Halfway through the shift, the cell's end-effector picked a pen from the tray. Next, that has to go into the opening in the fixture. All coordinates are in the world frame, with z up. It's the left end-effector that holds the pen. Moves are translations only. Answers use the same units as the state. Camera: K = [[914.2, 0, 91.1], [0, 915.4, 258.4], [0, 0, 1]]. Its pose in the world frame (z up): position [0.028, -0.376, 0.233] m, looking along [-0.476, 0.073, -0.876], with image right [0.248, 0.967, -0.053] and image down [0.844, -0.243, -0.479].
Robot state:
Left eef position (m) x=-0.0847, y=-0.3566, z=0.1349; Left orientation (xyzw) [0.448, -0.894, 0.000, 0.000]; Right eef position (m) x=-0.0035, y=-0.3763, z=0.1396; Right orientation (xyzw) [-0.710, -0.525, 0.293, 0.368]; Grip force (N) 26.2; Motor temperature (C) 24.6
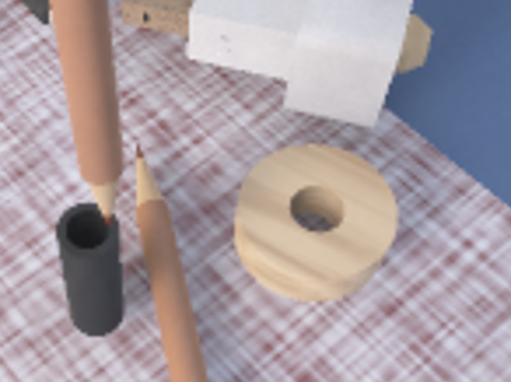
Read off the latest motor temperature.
24.6 C
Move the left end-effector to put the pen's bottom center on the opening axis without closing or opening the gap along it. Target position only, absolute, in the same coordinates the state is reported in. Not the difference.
x=-0.0862, y=-0.3617, z=0.1349
